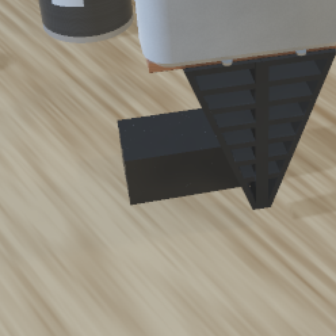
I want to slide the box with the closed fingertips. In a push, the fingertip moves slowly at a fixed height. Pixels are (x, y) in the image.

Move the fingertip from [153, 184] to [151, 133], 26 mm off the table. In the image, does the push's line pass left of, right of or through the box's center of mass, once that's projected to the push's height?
Left of it

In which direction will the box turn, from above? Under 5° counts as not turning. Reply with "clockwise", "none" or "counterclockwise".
clockwise
